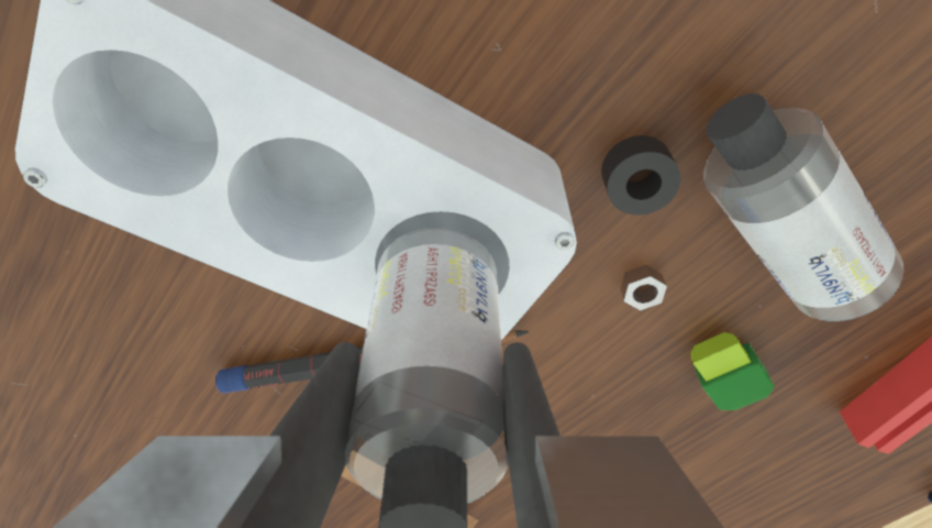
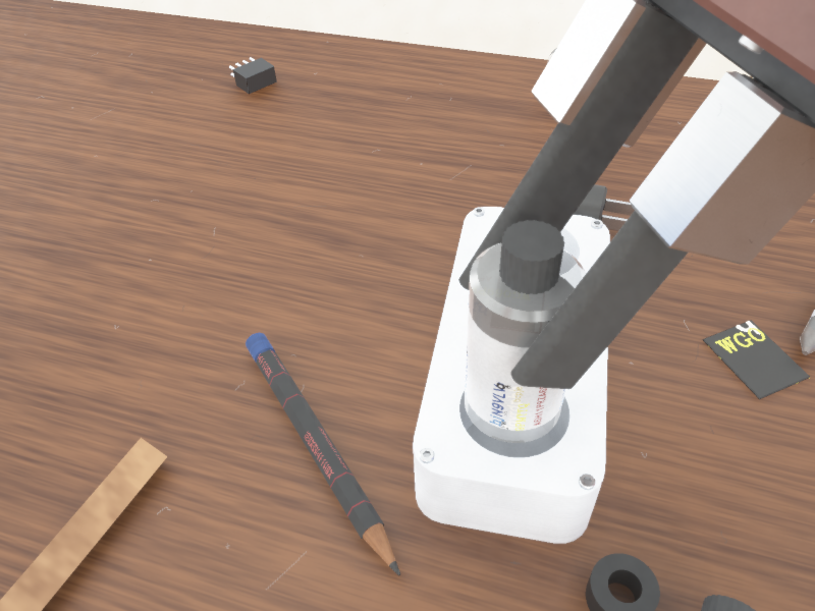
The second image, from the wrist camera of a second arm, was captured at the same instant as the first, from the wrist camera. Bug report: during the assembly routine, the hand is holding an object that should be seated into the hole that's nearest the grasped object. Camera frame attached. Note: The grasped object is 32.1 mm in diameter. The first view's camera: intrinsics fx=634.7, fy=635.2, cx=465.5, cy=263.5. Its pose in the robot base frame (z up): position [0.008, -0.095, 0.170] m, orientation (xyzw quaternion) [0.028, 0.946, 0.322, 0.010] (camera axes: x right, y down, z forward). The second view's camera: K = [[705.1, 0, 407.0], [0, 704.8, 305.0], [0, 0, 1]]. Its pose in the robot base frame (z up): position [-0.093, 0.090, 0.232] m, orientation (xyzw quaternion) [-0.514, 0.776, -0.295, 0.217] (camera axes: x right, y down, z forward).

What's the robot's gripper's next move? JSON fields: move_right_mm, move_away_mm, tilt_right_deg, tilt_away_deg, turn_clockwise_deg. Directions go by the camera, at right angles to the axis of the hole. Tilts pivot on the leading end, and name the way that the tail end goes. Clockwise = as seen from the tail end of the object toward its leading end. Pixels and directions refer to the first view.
{"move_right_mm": 1.2, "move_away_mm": -0.4, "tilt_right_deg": 0, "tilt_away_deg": 0, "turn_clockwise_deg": 0}
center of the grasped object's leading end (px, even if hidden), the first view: (437, 272)
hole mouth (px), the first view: (442, 268)
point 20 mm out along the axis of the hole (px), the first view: (439, 317)
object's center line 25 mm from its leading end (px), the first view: (433, 336)
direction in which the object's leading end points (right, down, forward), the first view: [0.00, -0.61, 0.79]
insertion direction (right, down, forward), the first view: [0.00, -0.61, 0.79]
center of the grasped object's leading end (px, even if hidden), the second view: (512, 404)
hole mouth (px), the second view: (514, 409)
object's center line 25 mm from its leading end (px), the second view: (518, 358)
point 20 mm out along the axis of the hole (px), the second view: (519, 373)
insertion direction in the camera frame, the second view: [0.03, 0.68, 0.73]
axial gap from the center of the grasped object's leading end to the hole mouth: 1.3 mm
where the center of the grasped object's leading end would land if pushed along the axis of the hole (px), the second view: (511, 407)
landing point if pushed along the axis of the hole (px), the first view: (437, 269)

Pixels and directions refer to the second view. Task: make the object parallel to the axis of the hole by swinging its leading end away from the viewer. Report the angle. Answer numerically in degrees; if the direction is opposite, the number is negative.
0

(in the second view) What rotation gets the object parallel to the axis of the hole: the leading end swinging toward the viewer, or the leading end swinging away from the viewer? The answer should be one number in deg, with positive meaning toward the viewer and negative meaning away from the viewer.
0

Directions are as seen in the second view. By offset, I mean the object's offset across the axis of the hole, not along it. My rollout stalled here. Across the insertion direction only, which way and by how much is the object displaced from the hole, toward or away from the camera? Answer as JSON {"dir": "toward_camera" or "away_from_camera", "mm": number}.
{"dir": "away_from_camera", "mm": 0.9}
